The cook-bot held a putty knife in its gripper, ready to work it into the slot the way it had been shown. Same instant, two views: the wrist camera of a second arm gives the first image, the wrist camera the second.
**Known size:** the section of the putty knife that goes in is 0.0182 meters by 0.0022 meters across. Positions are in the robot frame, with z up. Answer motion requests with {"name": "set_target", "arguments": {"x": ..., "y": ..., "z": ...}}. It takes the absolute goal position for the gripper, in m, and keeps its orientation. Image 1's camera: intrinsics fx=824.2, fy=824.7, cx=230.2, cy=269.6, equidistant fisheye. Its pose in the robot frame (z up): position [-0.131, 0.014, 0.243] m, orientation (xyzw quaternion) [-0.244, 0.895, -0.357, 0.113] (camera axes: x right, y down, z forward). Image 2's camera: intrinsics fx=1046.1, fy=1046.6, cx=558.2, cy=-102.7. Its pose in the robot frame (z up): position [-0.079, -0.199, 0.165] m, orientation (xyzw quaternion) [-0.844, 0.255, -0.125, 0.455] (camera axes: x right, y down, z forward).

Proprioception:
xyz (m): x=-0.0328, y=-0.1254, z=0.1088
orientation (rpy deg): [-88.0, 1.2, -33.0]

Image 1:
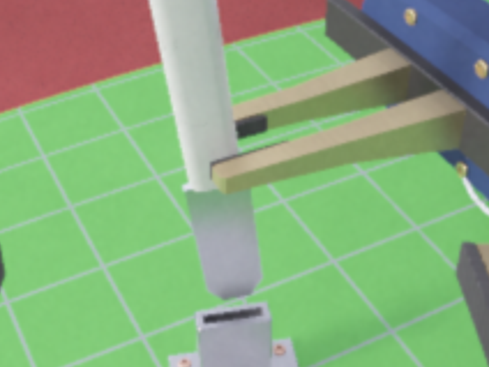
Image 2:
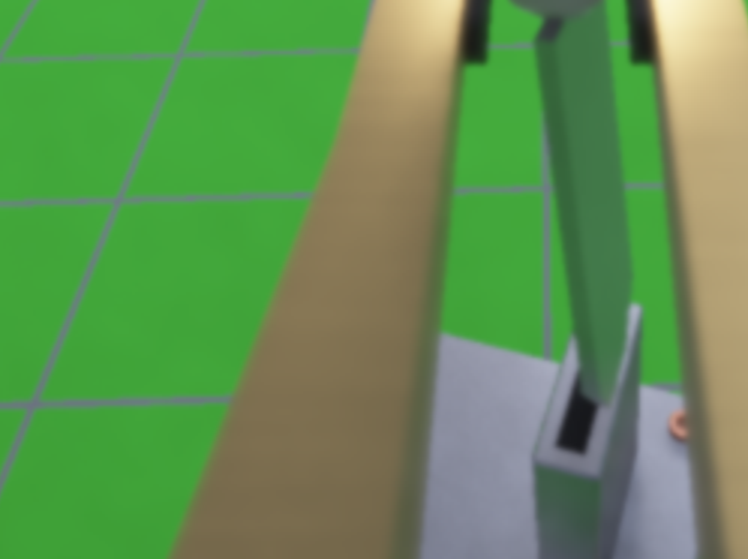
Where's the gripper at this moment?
x=-0.0328, y=-0.1254, z=0.1088
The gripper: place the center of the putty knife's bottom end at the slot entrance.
{"name": "set_target", "arguments": {"x": -0.0336, "y": -0.1213, "z": 0.1038}}
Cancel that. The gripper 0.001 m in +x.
{"name": "set_target", "arguments": {"x": -0.0318, "y": -0.1254, "z": 0.1088}}
